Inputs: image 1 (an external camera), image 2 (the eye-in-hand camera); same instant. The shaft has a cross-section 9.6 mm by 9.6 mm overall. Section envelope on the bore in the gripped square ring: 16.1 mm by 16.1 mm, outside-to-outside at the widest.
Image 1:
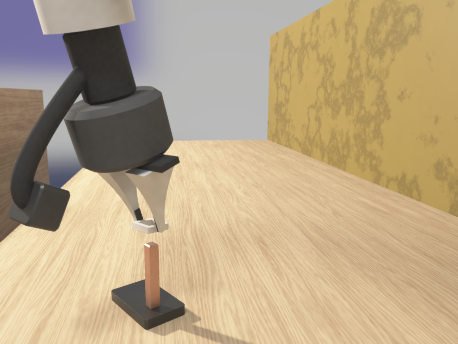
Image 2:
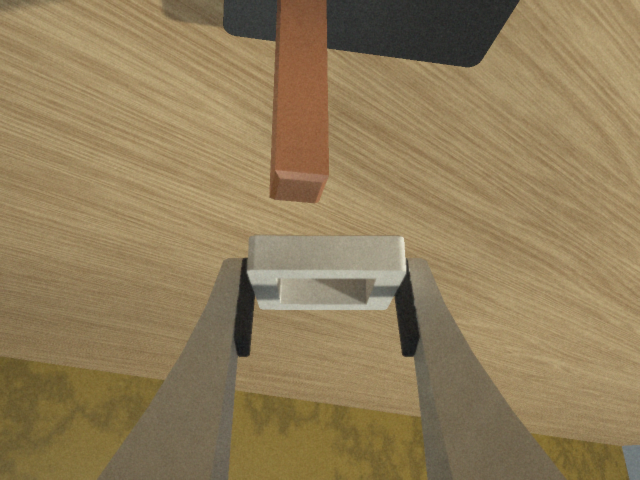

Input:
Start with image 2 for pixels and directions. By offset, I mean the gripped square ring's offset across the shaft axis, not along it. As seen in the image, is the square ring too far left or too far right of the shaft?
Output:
Too far right
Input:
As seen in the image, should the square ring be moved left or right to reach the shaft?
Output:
Left
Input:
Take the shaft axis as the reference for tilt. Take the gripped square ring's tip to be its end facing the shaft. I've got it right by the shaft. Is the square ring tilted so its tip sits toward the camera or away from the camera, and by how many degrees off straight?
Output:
Tip toward the camera, 4°
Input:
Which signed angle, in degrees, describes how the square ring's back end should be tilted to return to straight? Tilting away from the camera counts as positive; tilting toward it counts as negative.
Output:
-4°
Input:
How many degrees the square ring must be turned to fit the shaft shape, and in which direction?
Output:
10° clockwise
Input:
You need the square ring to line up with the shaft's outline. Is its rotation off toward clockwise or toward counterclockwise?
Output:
It's off toward counterclockwise.
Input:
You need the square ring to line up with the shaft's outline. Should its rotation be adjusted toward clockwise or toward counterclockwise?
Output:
It should be adjusted toward clockwise.
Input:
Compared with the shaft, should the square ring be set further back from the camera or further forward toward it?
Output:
Further forward
